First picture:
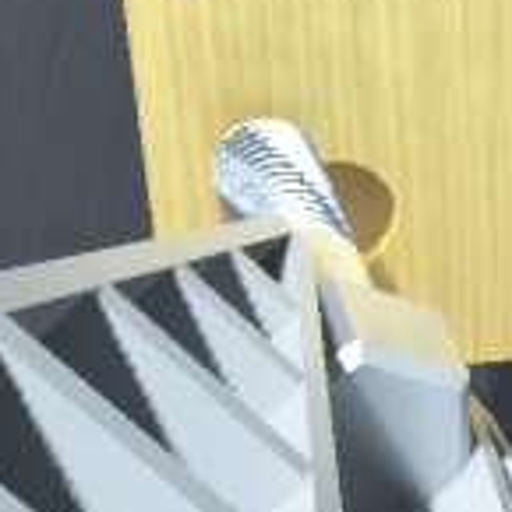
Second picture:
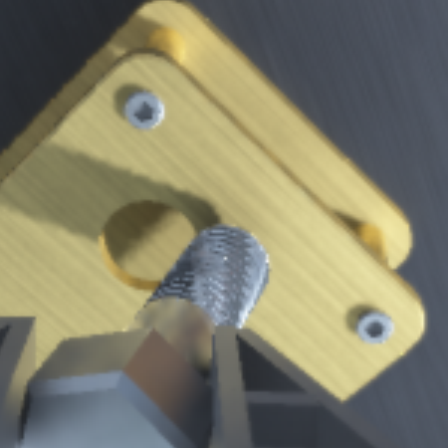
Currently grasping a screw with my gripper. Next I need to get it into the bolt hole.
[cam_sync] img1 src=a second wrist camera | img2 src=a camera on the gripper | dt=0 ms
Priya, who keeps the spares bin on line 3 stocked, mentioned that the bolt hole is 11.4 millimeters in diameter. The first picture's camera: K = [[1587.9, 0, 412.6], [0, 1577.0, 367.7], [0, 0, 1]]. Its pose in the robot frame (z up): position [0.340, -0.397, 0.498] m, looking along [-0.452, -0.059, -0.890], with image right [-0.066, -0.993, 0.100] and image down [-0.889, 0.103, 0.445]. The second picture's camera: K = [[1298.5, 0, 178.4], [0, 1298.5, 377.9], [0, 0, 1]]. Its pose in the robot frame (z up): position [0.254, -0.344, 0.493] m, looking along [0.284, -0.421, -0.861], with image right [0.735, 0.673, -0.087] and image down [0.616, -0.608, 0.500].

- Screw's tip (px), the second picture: (228,263)
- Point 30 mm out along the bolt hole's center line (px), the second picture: (115,376)
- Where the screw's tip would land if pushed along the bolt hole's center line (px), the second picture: (230,251)
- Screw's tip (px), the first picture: (264,165)
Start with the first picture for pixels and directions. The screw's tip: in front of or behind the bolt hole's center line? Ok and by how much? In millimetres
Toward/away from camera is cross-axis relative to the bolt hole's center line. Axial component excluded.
7.1 mm in front
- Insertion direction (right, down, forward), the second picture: [0.09, -0.50, 0.86]
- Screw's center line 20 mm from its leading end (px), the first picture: (304,279)
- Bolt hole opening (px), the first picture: (336,218)
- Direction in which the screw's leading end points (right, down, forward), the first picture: [-0.24, -0.57, 0.79]
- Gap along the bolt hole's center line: 3.3 mm
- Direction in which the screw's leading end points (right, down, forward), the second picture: [0.29, -0.47, 0.83]
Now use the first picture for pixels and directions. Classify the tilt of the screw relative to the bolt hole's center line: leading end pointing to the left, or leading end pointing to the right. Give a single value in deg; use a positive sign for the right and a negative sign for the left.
-7.4
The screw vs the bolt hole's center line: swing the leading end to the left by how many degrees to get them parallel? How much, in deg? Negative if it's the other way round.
-7.4
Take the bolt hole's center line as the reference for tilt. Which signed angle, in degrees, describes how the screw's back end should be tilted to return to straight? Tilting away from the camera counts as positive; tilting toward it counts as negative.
-9.6°
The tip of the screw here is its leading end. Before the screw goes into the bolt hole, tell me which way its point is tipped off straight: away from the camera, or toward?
Toward
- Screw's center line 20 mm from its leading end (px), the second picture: (176,342)
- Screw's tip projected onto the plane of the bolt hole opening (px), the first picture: (263,153)
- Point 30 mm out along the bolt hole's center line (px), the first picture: (358,355)
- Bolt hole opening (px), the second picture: (149,246)
